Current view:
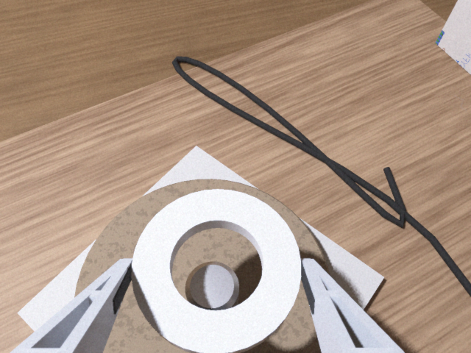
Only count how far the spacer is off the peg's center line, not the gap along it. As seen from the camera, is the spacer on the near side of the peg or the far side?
far
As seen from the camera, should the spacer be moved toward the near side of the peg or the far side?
near
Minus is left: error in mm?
2.6 mm
